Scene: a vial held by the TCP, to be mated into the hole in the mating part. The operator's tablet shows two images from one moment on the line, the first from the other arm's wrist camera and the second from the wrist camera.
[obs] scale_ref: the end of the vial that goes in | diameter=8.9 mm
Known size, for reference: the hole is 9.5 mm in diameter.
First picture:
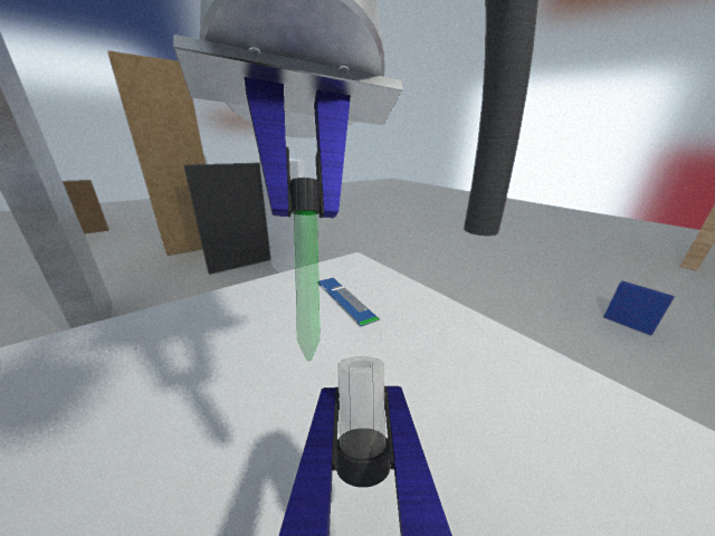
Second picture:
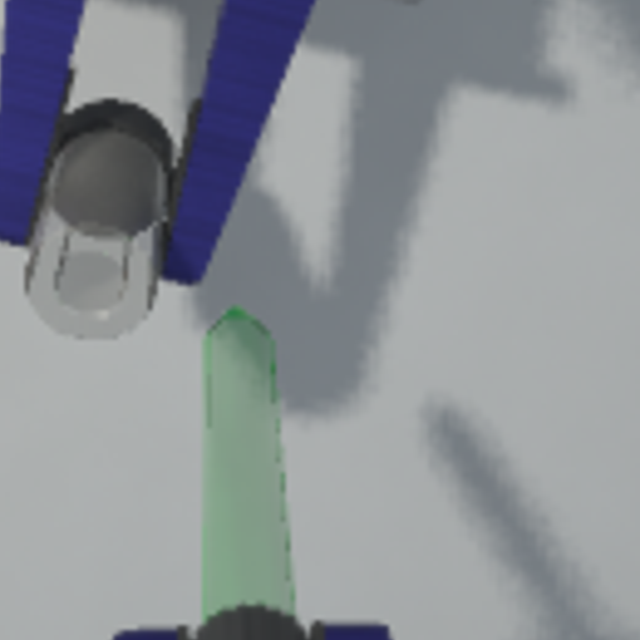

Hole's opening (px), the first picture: (360, 363)
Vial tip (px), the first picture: (309, 360)
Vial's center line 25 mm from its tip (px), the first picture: (307, 295)
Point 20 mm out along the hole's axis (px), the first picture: (359, 312)
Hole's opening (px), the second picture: (90, 285)
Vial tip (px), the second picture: (236, 312)
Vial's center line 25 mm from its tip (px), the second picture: (241, 430)
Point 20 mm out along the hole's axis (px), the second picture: (75, 372)
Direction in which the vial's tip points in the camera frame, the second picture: [0.01, -0.38, 0.92]
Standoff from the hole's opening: 2 mm
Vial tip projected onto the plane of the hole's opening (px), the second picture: (236, 303)
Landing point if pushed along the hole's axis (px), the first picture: (309, 366)
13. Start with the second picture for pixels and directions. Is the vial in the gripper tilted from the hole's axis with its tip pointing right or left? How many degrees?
0°
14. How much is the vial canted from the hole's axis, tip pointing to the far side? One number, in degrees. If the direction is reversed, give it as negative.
0
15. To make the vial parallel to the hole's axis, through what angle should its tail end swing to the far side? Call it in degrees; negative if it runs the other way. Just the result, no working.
0
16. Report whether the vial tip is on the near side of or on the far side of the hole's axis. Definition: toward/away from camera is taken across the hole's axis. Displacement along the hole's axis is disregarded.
Far side
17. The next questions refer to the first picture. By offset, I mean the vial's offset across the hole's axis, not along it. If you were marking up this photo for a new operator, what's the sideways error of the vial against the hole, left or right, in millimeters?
Left, 20 mm
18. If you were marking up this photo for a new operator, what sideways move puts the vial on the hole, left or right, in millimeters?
Right, 20 mm
